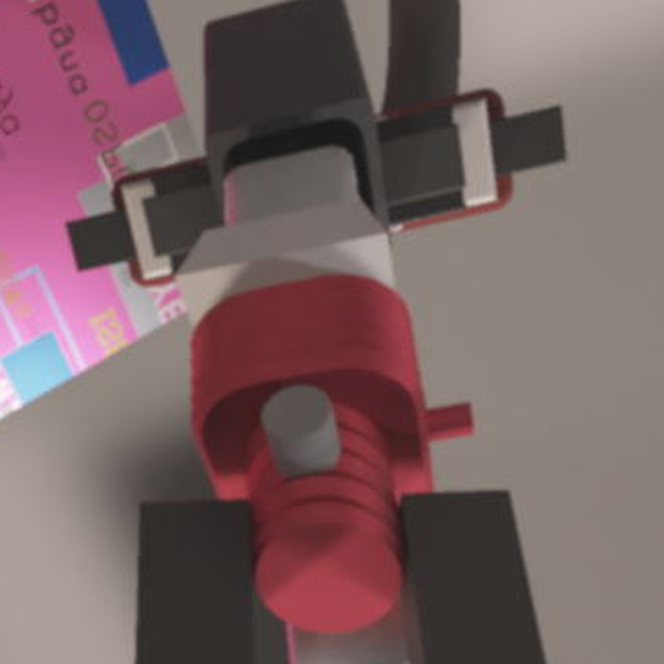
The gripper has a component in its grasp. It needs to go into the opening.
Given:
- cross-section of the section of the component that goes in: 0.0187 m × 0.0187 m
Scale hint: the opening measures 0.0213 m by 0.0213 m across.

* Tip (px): [295, 207]
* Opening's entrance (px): [301, 197]
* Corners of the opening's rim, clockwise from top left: [216, 146], [361, 111], [379, 244], [248, 274]
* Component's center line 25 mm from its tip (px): [306, 324]
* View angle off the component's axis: 37.2°
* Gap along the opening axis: 3.3 mm
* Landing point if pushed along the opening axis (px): [294, 197]
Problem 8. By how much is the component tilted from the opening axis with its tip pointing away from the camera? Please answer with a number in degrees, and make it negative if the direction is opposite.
-9.6
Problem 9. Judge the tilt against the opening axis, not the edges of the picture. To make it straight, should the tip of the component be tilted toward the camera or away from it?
The tip should be tilted 9.6° away from the camera.
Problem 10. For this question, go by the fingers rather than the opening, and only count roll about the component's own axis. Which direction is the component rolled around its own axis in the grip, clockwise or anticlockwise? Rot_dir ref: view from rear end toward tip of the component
Anticlockwise
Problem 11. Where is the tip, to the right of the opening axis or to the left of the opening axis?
Left
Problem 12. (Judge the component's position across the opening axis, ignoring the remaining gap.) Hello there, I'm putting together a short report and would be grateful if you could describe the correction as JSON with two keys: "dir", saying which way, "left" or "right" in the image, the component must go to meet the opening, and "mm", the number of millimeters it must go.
{"dir": "right", "mm": 1.0}
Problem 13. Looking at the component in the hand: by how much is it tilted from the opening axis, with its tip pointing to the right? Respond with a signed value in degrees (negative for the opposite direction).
1.4
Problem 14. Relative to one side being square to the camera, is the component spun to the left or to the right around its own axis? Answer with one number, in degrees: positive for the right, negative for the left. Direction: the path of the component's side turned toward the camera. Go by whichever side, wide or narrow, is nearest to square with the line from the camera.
-5.9
